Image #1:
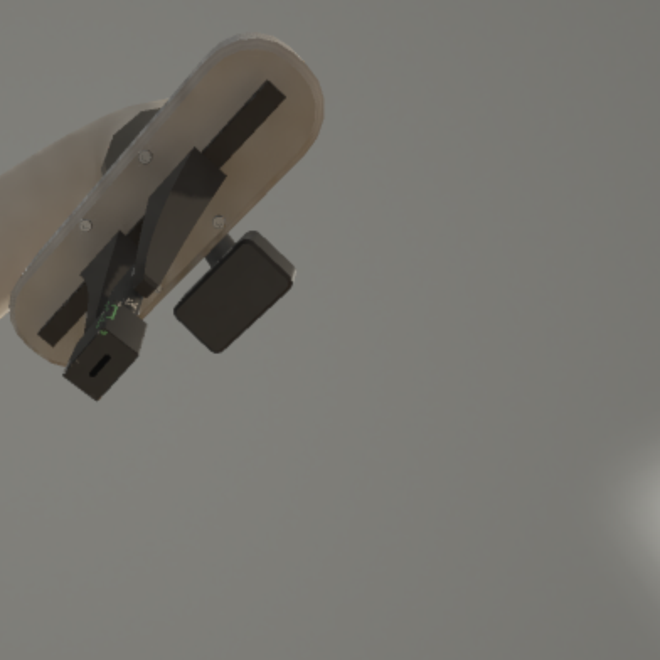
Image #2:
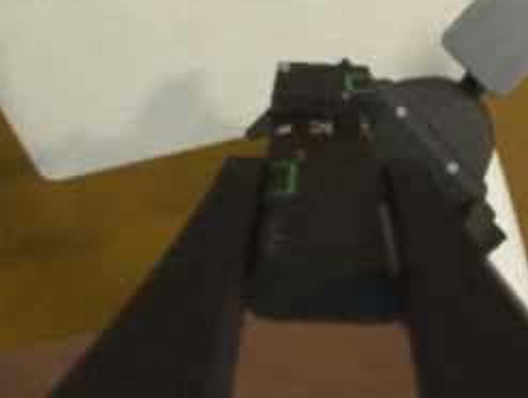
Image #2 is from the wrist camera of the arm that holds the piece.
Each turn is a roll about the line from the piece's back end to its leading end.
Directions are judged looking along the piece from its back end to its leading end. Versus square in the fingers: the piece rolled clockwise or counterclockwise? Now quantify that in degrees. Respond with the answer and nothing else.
clockwise, 3°
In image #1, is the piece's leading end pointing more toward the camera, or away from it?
toward
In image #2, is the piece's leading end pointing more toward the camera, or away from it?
away
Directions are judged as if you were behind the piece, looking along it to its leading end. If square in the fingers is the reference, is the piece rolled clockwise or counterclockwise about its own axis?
clockwise
